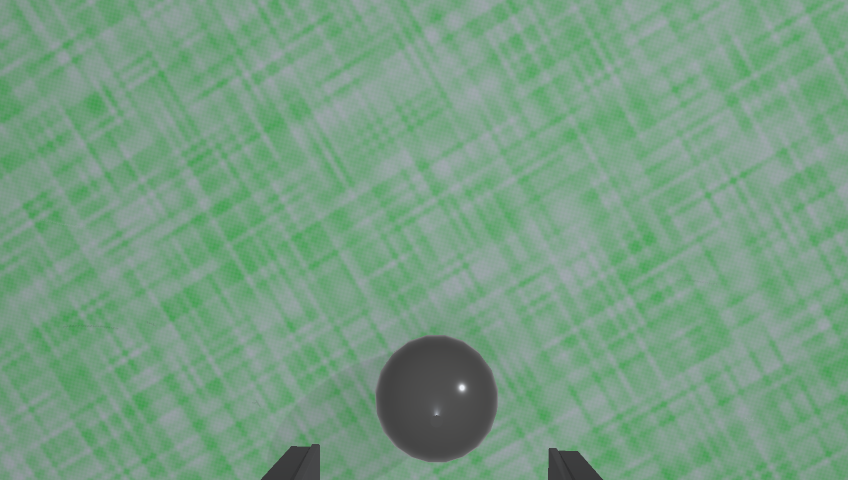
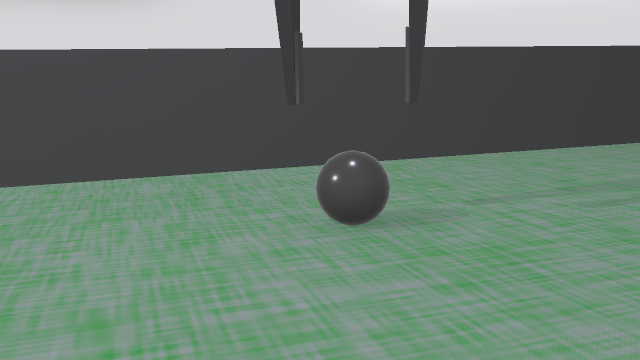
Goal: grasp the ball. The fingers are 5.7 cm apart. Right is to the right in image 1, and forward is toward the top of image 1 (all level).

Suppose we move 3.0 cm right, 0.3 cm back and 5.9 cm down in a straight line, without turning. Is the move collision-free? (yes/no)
no
